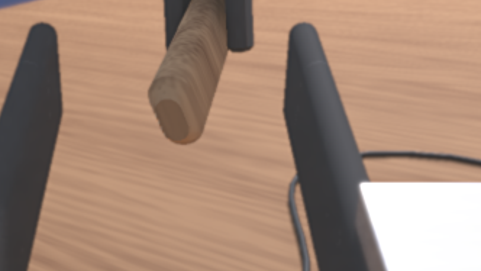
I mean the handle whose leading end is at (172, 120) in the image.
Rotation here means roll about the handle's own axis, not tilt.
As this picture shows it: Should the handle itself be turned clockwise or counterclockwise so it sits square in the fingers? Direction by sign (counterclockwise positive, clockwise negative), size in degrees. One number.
-15

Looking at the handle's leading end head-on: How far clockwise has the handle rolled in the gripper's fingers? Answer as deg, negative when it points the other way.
-15

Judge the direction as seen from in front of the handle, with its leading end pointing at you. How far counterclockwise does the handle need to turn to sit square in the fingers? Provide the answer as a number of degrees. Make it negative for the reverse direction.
-15

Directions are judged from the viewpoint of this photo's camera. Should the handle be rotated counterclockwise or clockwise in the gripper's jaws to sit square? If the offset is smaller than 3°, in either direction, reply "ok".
Clockwise
